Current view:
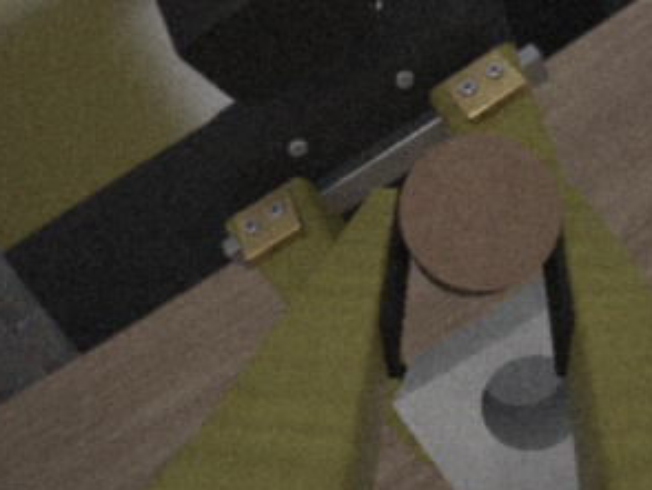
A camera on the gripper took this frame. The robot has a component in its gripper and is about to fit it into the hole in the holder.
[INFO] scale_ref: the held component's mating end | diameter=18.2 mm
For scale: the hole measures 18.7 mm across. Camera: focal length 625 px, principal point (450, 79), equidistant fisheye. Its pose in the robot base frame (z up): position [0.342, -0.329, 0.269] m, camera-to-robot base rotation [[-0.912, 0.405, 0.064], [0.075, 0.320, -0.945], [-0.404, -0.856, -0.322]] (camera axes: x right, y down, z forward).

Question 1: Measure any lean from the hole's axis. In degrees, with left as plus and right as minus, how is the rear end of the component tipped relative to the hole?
-4°
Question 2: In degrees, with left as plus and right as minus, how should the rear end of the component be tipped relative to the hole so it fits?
+4°
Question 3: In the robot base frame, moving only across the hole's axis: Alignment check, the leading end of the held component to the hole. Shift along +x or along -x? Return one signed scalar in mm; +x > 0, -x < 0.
0
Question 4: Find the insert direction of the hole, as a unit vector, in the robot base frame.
[0.12, -0.85, -0.52]
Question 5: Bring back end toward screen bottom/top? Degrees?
Toward screen bottom, 12°
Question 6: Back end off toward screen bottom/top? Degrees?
Toward screen top, 12°
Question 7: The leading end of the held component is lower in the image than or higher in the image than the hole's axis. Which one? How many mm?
higher, 29 mm
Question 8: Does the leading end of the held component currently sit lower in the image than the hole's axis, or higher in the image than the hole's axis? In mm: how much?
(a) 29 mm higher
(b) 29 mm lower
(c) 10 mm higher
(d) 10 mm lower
a
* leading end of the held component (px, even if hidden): (466, 250)
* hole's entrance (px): (533, 404)
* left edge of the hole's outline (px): (480, 405)
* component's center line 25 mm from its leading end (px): (478, 217)
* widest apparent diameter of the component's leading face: 88 px
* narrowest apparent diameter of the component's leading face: 85 px
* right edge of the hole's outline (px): (585, 401)
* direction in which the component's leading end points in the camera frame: [-0.03, 0.42, 0.90]
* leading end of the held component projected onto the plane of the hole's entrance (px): (467, 248)
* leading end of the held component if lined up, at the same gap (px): (537, 418)
